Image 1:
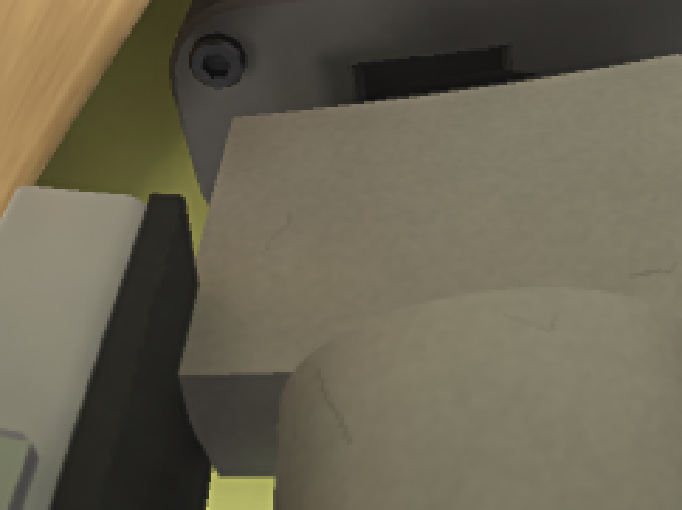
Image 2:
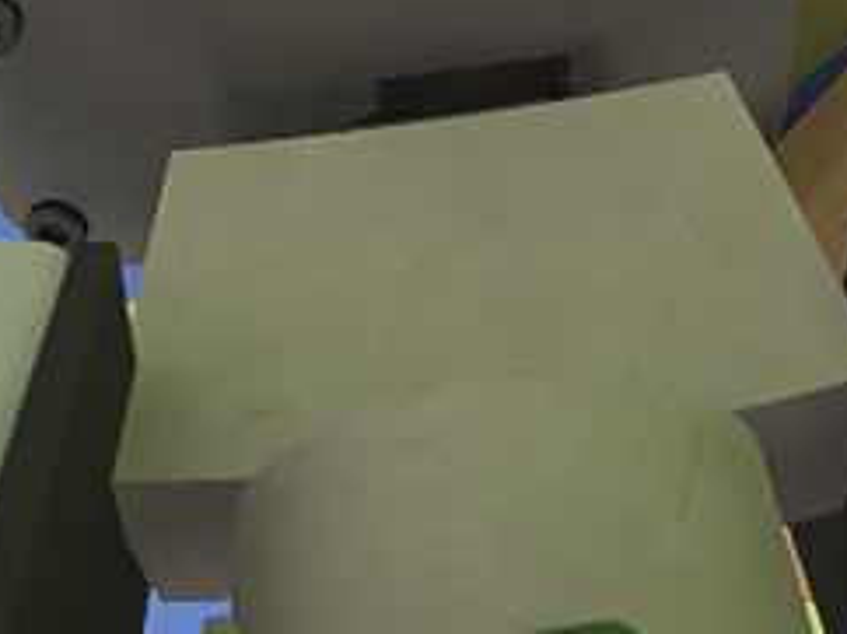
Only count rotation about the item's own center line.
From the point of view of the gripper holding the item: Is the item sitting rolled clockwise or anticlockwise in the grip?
Anticlockwise
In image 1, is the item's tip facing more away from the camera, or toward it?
Away
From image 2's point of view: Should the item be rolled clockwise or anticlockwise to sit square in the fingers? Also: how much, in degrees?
Clockwise, 9 deg
